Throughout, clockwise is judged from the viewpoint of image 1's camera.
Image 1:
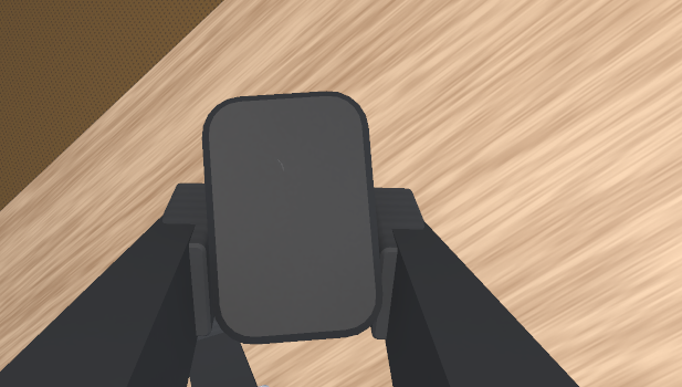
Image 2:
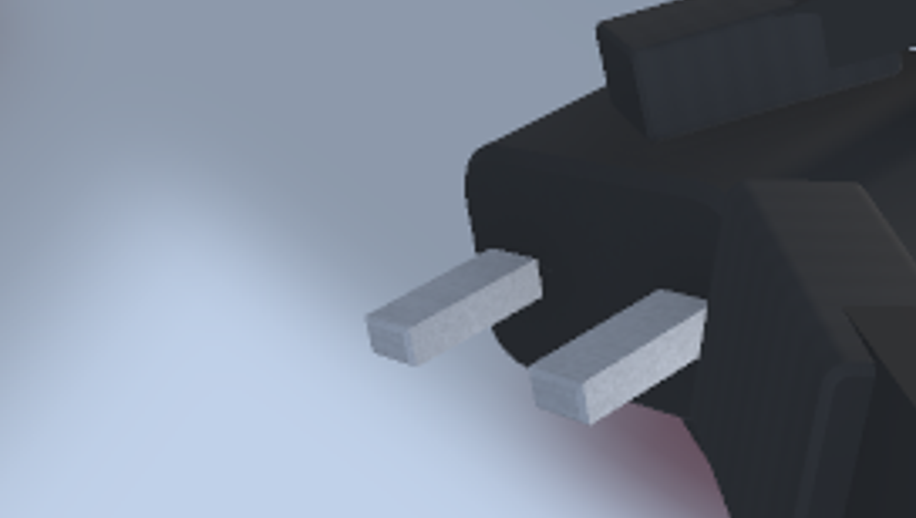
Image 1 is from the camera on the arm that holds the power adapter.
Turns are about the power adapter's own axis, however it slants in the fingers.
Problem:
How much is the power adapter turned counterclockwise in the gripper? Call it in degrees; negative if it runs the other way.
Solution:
5
